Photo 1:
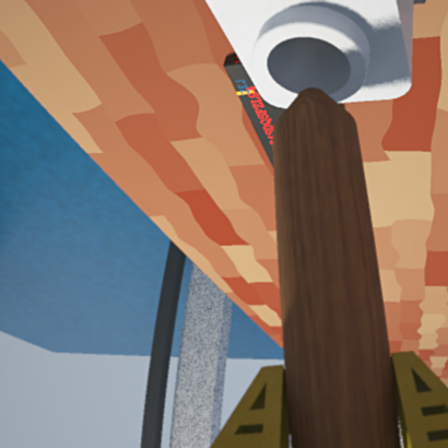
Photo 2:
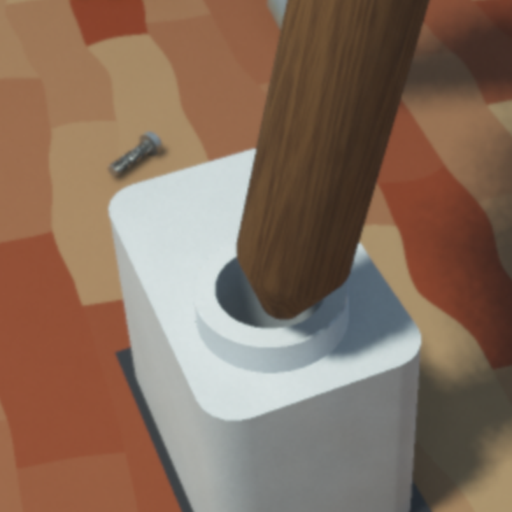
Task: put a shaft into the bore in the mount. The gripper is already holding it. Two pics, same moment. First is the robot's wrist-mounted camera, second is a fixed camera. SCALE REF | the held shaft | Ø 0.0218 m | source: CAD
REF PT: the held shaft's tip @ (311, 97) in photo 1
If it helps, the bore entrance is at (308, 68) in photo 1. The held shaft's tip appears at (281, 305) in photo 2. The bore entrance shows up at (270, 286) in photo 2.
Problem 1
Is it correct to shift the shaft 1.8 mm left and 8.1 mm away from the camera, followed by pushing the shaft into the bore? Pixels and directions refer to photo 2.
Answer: No. Tilt the shaft's rear end 12° left and 2° toward the camera, pivoting on its tip. Then make that move, and guide it straight in.
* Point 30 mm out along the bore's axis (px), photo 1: (288, 155)
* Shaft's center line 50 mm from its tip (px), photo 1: (327, 260)
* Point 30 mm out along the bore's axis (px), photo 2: (264, 171)
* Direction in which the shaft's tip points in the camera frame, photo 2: [-0.15, 0.78, 0.61]
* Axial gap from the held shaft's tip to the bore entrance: 3.0 mm
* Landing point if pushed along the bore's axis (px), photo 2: (281, 316)
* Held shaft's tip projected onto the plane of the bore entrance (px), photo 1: (313, 89)
